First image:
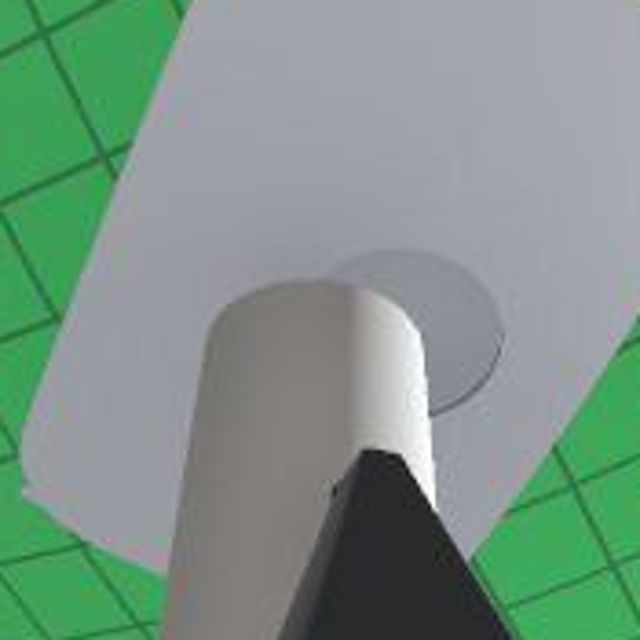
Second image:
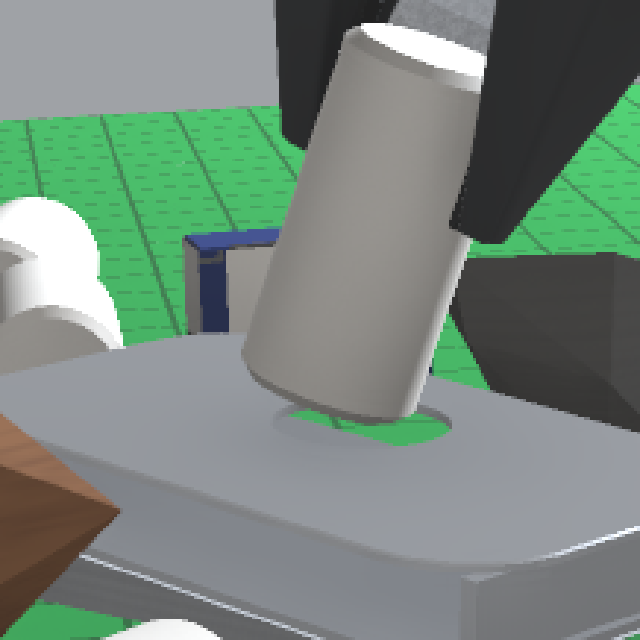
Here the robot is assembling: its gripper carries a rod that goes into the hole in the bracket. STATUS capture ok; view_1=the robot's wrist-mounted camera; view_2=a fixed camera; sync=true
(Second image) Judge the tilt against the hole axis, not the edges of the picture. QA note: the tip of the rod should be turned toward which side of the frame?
Right
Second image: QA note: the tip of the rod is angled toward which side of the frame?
Left
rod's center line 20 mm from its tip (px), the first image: [309, 462]
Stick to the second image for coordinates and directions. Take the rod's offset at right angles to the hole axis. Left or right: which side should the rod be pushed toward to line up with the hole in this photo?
right
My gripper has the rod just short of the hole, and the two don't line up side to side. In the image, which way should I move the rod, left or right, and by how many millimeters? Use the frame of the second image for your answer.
Right, 6.2 mm
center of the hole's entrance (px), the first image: [399, 339]
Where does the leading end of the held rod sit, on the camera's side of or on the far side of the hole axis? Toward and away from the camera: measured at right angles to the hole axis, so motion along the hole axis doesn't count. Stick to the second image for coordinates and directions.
camera's side
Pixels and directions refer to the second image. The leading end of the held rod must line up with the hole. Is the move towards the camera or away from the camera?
away
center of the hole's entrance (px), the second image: [361, 422]
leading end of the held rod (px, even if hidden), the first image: [314, 347]
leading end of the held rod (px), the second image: [324, 392]
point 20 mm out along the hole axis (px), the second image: [365, 300]
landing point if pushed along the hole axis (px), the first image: [320, 321]
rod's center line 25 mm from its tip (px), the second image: [372, 245]
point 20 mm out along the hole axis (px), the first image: [392, 417]
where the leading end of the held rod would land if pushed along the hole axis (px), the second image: [322, 438]
